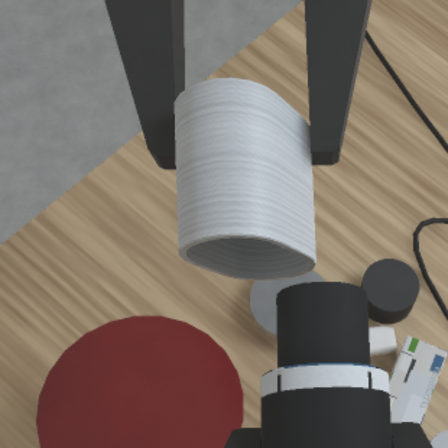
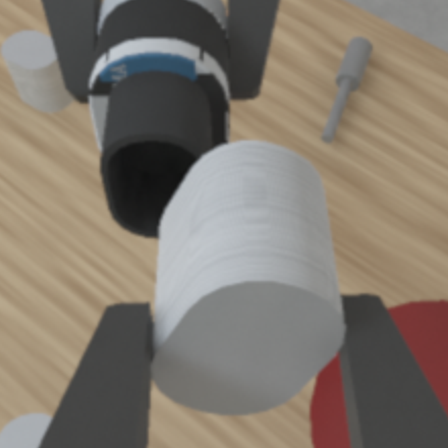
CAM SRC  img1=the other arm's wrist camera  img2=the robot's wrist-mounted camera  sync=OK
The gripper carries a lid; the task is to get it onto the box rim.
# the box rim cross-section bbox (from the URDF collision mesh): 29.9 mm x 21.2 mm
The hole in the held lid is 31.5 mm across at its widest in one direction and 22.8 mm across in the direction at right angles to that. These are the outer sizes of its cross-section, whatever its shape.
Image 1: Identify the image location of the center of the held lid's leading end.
(250, 261)

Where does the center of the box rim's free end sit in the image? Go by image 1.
(322, 304)

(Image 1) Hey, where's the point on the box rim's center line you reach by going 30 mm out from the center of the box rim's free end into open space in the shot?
(318, 190)

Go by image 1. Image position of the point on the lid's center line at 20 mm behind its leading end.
(247, 179)

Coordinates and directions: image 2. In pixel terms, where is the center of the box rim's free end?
(157, 190)

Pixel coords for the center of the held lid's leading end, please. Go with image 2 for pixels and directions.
(241, 213)

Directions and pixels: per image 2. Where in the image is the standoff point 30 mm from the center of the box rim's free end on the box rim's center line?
(149, 311)

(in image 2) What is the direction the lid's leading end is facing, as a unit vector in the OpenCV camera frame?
[-0.06, -0.71, 0.70]

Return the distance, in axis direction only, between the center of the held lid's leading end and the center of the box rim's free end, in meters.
0.0101

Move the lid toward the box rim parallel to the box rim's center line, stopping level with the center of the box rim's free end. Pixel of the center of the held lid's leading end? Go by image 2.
(240, 175)

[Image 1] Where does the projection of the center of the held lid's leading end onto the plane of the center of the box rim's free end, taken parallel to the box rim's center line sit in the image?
(251, 301)

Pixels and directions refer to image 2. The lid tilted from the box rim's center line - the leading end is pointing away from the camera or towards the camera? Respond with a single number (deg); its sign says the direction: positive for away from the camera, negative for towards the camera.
6

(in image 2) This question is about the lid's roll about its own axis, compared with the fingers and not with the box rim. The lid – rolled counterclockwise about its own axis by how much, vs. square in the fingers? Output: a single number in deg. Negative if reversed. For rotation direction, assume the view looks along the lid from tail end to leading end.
-30

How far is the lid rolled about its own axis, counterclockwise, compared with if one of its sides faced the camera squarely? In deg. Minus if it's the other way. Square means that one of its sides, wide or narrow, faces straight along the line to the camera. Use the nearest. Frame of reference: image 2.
-30

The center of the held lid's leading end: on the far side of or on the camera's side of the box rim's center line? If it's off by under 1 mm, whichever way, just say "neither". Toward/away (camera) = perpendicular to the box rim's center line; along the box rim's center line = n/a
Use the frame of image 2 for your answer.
Camera's side

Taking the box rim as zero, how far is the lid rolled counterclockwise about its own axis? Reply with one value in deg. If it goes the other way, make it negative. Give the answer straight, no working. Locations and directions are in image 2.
-30

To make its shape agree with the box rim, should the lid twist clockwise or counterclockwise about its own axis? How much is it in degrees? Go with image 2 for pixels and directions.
30° counterclockwise
